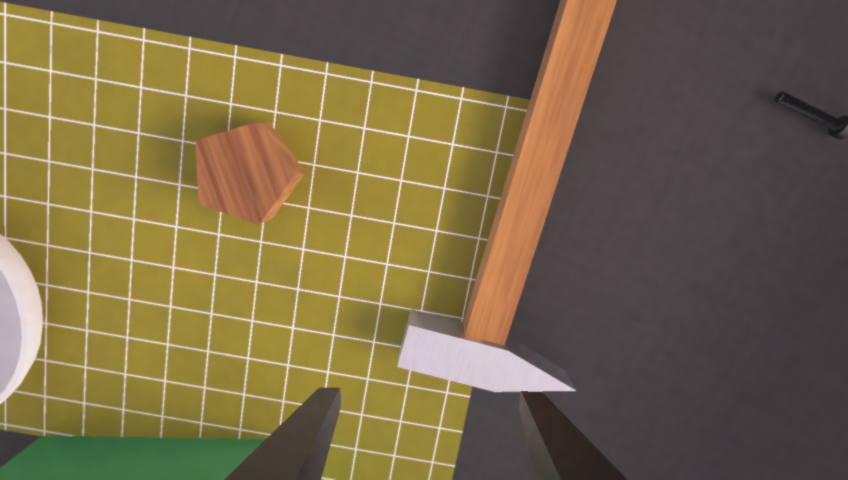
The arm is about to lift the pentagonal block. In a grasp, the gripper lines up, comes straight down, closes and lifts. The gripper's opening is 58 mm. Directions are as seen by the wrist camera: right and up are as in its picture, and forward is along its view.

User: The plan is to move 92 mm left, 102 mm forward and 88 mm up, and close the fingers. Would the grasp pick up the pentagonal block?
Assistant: Yes.

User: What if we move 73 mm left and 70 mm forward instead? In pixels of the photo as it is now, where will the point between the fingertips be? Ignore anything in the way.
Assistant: (270, 350)

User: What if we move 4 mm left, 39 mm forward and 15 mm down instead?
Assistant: (419, 404)

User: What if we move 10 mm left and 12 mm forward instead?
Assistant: (401, 386)

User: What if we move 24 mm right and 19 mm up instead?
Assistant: (502, 337)

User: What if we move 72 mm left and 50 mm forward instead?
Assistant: (259, 360)

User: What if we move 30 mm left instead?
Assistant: (336, 397)

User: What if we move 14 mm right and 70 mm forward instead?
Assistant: (457, 350)
